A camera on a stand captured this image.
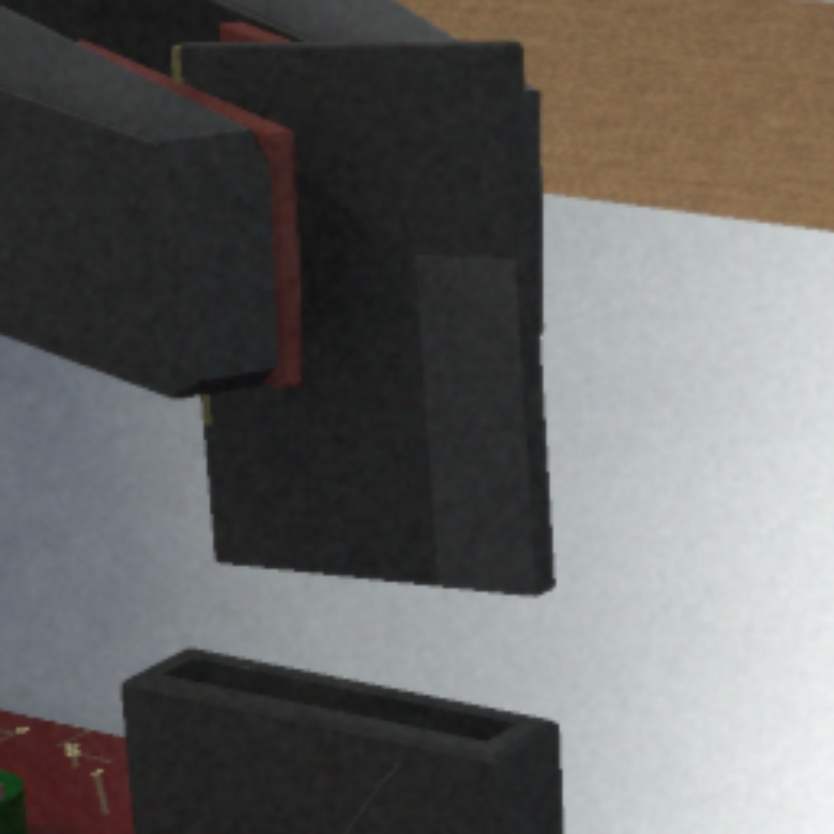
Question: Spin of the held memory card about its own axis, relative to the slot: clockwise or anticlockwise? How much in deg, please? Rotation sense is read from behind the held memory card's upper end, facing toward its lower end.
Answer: 0°

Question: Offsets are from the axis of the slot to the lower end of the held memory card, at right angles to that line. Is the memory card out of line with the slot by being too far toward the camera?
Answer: Yes

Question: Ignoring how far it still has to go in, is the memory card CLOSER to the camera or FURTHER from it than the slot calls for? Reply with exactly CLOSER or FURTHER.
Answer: CLOSER

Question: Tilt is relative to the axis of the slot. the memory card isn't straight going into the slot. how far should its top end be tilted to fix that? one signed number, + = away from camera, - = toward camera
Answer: -5°

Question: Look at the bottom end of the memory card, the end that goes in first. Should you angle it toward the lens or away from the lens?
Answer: away

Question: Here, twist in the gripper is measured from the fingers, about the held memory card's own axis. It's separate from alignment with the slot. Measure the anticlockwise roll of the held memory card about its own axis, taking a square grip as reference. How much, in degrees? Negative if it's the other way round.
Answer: 27
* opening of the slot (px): (334, 698)
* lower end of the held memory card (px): (380, 576)
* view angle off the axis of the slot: 69°
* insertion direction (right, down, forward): [0.05, 0.94, 0.34]
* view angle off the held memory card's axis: 76°
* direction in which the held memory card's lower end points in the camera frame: [0.07, 0.97, 0.25]
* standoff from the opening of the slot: 0.9 cm
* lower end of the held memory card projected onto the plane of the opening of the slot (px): (389, 719)
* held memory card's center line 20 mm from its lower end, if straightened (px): (360, 253)
